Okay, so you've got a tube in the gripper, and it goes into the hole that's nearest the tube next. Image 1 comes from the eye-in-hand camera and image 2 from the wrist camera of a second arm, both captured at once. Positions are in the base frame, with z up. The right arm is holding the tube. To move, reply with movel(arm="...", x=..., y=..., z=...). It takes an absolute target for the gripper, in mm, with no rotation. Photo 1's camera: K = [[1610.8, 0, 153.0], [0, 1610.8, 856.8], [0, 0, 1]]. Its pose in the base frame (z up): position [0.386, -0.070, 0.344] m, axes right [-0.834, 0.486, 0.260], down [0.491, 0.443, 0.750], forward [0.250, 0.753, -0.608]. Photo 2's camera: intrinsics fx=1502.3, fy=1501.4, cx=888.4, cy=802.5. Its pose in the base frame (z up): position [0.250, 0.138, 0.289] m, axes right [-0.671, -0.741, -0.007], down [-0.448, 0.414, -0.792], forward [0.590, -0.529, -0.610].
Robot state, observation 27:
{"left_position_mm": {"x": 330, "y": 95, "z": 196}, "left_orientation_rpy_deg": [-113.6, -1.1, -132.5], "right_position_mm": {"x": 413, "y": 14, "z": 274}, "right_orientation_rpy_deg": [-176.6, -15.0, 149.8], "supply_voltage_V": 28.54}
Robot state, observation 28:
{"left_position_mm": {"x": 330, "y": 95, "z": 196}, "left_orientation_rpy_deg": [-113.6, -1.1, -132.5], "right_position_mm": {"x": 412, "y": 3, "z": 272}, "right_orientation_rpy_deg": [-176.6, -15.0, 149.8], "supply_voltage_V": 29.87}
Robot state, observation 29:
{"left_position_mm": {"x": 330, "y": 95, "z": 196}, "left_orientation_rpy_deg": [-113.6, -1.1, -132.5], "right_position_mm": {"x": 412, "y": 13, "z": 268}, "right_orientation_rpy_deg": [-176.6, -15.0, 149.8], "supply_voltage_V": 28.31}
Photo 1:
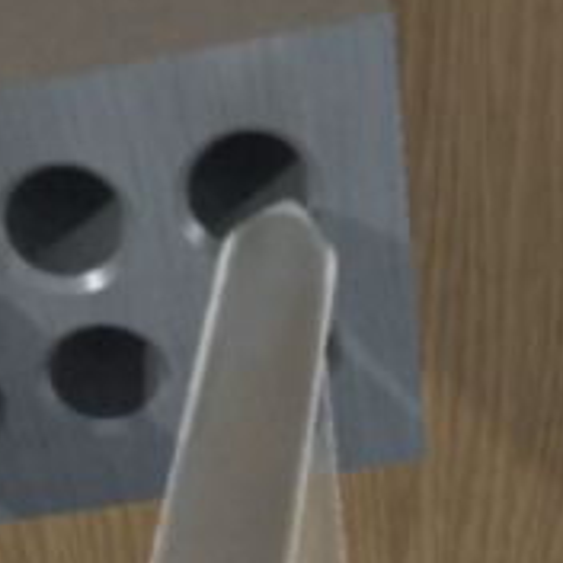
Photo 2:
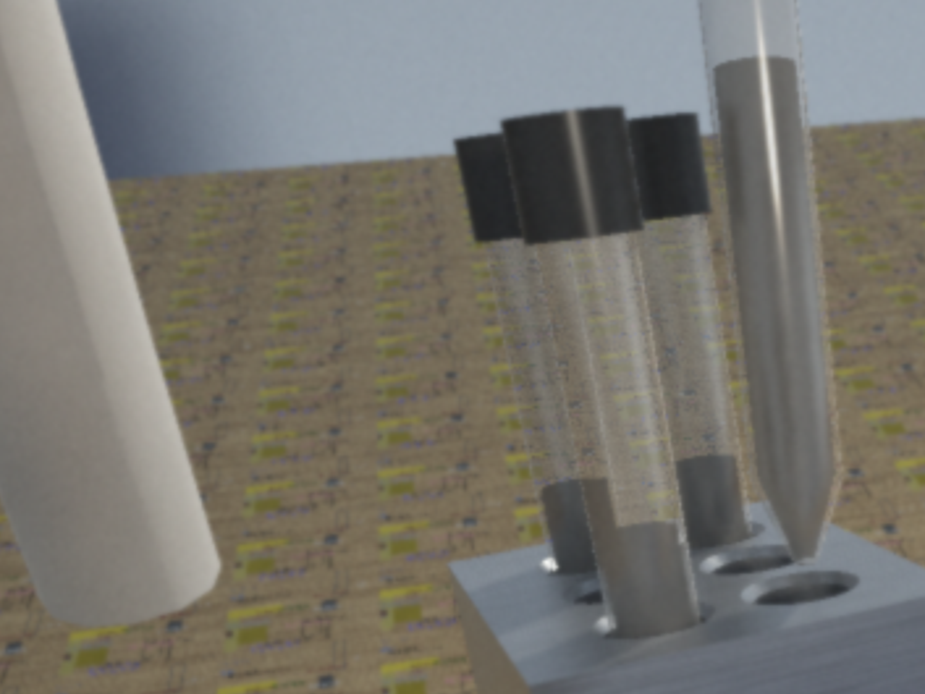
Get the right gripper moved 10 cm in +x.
movel(arm="right", x=512, y=13, z=268)
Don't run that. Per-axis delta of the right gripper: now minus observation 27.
{"x": -1, "y": -1, "z": -6}
